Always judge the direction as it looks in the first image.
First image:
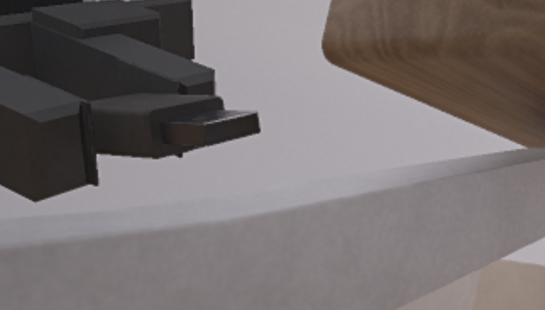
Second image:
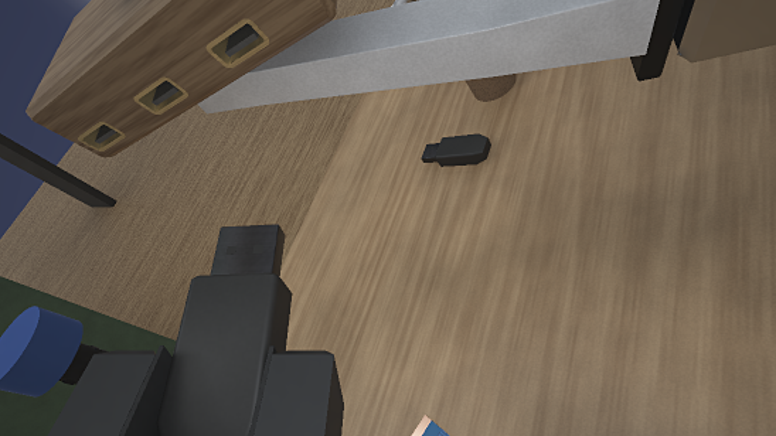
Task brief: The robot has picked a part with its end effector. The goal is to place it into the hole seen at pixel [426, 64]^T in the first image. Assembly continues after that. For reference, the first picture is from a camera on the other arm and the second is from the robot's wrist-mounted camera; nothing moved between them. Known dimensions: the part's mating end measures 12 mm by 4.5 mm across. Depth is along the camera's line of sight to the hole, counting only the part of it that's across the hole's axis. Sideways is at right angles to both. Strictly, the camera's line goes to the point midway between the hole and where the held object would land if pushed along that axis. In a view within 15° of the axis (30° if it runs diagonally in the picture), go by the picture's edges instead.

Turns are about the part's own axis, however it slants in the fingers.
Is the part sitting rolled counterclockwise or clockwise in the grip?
Clockwise
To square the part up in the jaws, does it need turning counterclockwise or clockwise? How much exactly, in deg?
Counterclockwise, 4 degrees
